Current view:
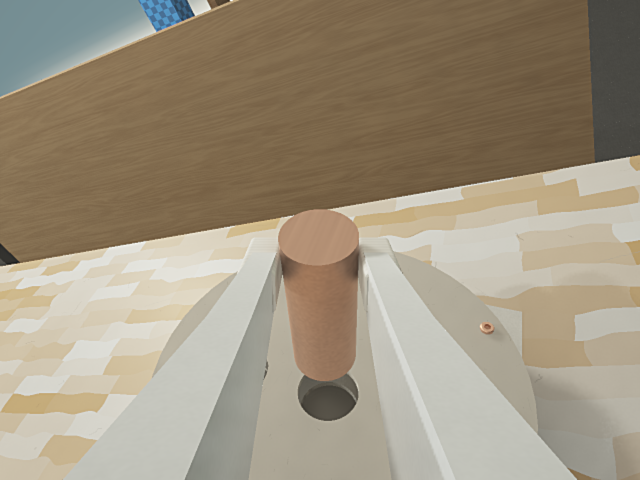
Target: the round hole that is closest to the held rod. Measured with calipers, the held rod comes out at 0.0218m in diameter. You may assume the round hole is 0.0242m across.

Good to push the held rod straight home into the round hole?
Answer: Yes. It's lined up and straight, so guide it straight in.
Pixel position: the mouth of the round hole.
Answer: [328, 391]
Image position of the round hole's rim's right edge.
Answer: [358, 389]
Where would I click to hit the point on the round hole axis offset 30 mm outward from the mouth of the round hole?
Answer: [325, 348]
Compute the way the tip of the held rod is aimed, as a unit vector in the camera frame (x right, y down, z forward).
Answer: [0.04, 0.72, 0.69]
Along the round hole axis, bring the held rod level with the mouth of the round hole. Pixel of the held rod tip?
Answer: [327, 391]
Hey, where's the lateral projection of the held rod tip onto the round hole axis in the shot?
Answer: [325, 352]
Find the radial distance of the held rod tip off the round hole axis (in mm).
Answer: 0 mm
